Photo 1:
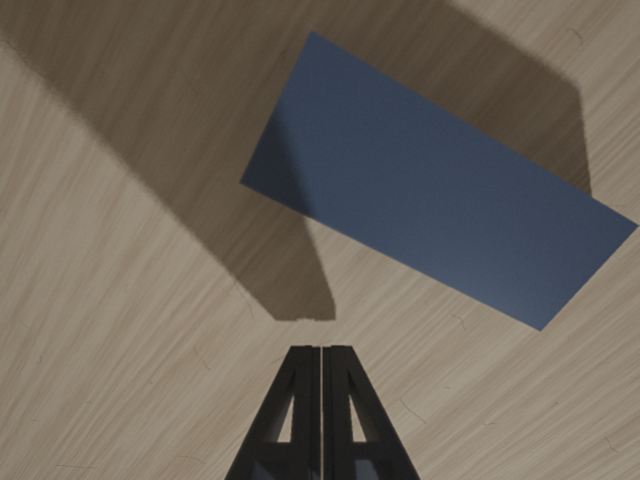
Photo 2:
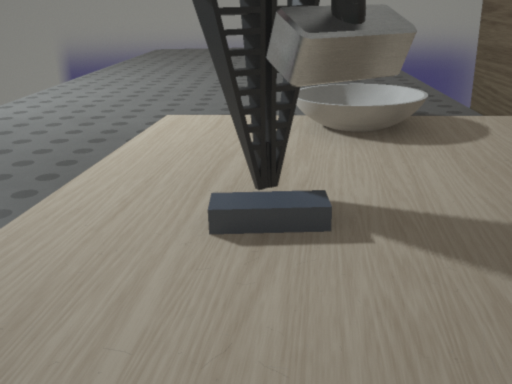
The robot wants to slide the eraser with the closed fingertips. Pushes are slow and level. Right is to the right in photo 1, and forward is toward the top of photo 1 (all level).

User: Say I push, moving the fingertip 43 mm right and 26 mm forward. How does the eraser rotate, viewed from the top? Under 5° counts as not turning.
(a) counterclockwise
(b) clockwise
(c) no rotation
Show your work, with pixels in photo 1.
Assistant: The push goes from (321, 352) to (555, 241).
In photo 1, it goes mostly right.
The center of mass is at (433, 191).
The push's line passes below the center of mass.
Pushing right, below the center of mass, turns it counterclockwise.
Answer: a
